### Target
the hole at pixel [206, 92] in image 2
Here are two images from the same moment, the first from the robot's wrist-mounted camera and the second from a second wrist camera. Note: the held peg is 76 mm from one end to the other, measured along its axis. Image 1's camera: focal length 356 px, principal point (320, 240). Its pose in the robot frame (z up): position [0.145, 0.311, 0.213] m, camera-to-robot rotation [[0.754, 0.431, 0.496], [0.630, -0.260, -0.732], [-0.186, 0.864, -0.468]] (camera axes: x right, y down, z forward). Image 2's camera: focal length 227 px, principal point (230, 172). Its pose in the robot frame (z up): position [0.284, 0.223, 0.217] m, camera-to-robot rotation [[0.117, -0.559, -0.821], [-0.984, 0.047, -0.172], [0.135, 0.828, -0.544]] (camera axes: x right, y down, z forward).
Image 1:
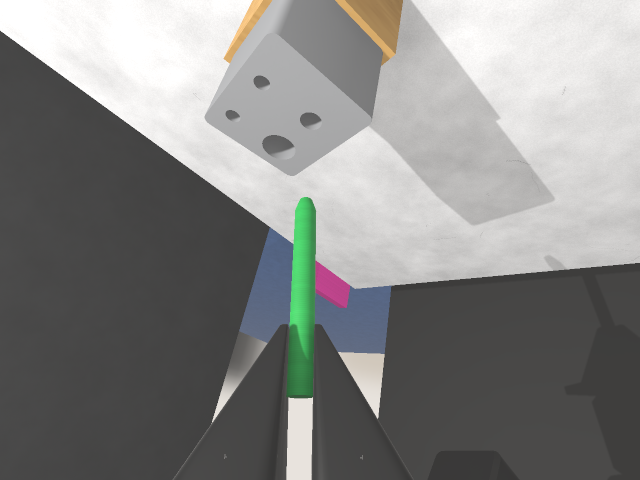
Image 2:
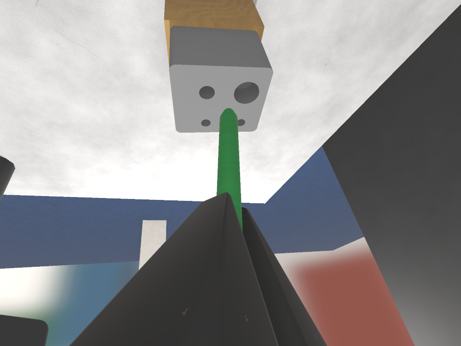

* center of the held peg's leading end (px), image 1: (305, 200)
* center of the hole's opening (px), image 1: (310, 121)
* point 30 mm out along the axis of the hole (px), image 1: (295, 176)
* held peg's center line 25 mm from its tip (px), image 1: (304, 253)
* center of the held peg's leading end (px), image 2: (228, 112)
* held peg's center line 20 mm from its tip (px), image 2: (228, 138)
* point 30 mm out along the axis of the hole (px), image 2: (211, 127)
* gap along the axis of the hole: 31.4 mm
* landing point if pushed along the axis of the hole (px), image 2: (221, 75)
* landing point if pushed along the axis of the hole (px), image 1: (319, 145)
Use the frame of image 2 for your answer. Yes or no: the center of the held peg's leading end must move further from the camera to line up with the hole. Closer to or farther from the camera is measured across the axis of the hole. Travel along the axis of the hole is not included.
yes
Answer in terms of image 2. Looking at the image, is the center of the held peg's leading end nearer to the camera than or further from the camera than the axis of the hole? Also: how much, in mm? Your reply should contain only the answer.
10.1 mm nearer
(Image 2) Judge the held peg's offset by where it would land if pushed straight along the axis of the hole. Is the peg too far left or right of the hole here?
right
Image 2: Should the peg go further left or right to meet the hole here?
left
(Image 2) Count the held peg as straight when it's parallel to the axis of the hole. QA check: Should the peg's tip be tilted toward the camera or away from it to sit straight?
The tip should be tilted 8° toward the camera.
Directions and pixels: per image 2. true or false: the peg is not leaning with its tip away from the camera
false
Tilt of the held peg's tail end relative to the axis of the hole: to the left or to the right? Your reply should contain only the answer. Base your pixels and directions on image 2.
left
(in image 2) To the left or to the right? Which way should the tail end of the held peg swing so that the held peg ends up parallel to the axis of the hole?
right
